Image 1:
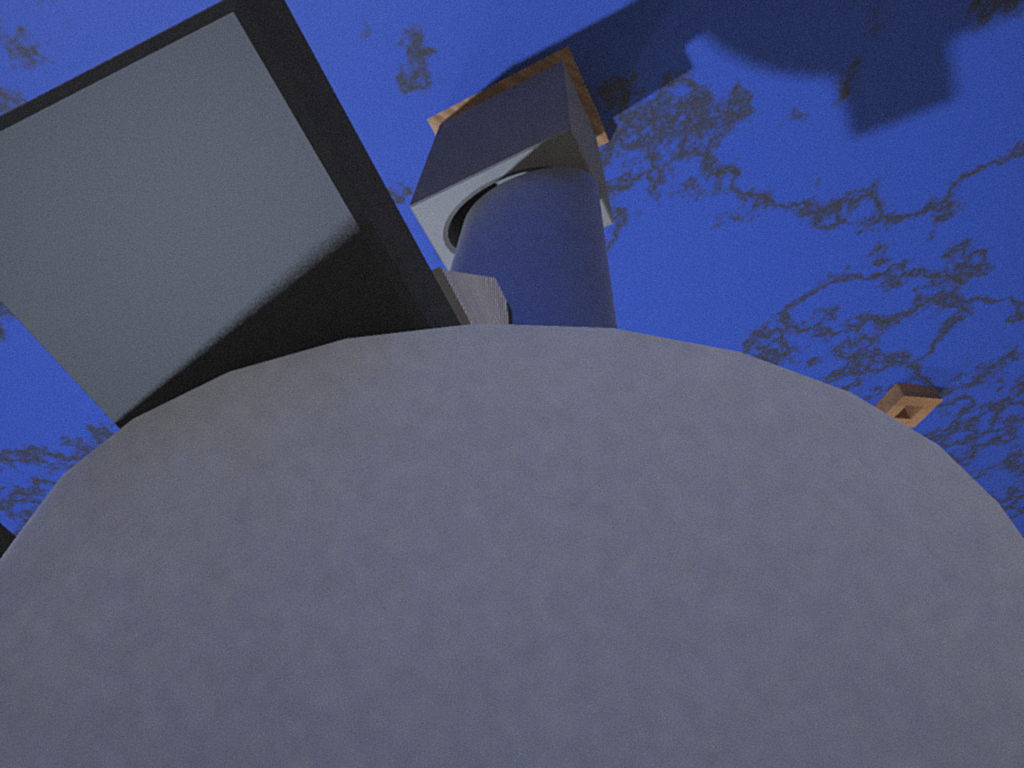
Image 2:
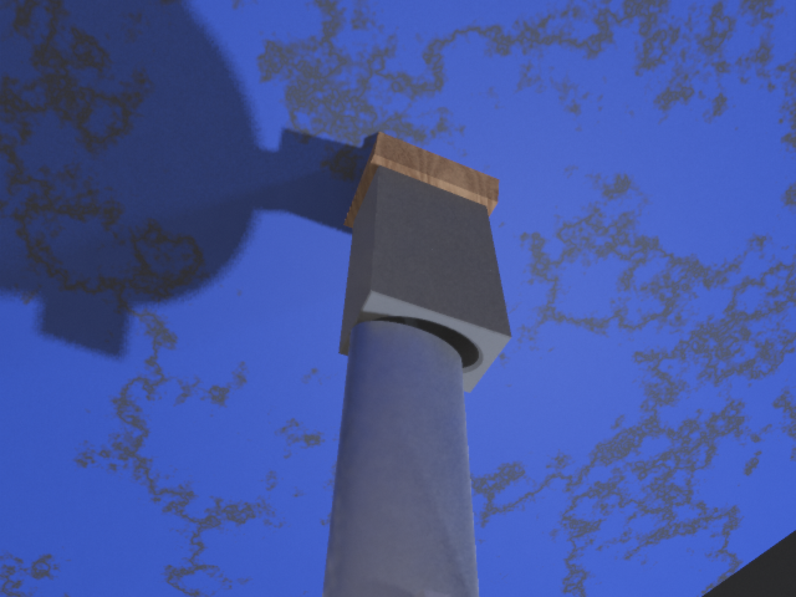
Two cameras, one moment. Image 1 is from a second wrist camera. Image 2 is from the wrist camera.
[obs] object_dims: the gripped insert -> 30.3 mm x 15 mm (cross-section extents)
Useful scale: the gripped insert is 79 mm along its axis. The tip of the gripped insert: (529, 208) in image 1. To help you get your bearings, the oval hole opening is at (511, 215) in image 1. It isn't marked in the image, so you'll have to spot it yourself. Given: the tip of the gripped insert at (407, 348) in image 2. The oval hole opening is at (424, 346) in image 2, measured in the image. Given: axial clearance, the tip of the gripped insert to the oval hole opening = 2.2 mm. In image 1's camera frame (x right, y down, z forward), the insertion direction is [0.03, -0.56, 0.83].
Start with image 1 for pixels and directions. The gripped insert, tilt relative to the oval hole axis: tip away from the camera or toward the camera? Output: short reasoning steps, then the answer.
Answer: Tip at (529, 208)
30 mm back along its center line: (524, 266)
If it were straight, that would be at (528, 271)
The difference has a component of 5.1 px toward the camera
At about 5.08 px/mm, that's 5.1 / 5.08 = 1.0 mm
Its rear end leans asin(1.0 / 30) = 2° that way, so its tip points away from the camera
Final answer: away
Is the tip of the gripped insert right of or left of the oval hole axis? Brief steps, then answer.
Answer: Tip at (529, 208), oval hole at (511, 215)
Gap along the axis ≈ 2.2 mm
Pushed straight in, it lands at (529, 205)
Its miss has a component of 17.4 px right
Scale that way ≈ 4.65 px/mm
Offset = 17.4 / 4.65 = 3.7 mm
Final answer: right
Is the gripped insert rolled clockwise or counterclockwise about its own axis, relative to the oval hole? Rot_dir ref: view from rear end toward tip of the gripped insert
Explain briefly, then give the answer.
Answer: Across its tip, its midline runs from (466, 233) to (595, 183)
Matched to the oval hole, that would run from (468, 237) to (594, 179)
So it's rolled about 3° clockwise
Final answer: clockwise
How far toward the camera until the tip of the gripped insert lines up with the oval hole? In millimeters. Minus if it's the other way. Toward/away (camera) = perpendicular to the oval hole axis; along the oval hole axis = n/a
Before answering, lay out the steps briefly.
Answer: Image 1: tip at (529, 208), oval hole at (511, 215)
Image 2: tip at (407, 348), oval hole at (424, 346)
Let g be the gap along the axis, d the offset away from image 1's camera, and s the offset to the right in image 1
s ≈ 3.8 mm
In image 1 it looks -1.6 mm out along the axis: 0.37 g + 0.93 d - 0.03 s = -1.6
In image 2 it looks 0.4 mm out along the axis: 0.7 g - 0.41 d - 0.59 s = 0.4
Solving: g = 2.3 mm, d = -2.5 mm
Final answer: -2.5
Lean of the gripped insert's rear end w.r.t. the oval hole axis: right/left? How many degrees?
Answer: 1° left
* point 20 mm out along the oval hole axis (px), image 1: (508, 254)
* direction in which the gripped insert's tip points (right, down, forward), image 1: [0.05, -0.53, 0.84]
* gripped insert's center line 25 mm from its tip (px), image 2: (406, 431)
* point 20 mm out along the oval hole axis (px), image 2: (426, 407)
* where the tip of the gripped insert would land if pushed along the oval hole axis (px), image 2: (407, 342)
